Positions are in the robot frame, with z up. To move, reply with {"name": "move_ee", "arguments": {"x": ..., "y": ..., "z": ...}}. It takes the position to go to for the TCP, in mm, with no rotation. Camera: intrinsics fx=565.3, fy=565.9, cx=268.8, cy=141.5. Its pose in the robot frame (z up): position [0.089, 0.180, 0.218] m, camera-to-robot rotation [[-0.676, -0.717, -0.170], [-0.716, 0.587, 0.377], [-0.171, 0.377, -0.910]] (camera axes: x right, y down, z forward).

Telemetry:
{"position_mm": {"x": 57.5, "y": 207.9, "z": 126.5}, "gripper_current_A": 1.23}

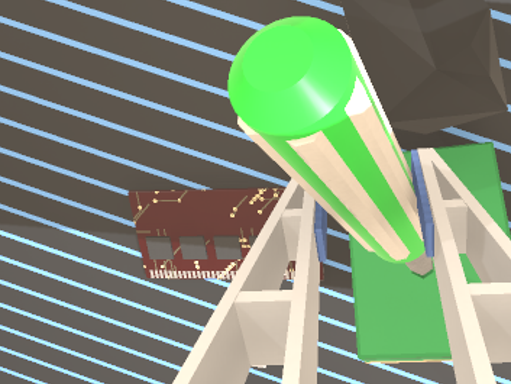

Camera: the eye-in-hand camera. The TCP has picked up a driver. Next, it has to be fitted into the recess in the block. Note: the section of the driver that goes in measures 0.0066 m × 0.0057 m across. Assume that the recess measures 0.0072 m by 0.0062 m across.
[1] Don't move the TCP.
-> {"name": "move_ee", "arguments": {"x": 57.5, "y": 207.9, "z": 126.5}}
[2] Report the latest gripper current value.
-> 1.23 A
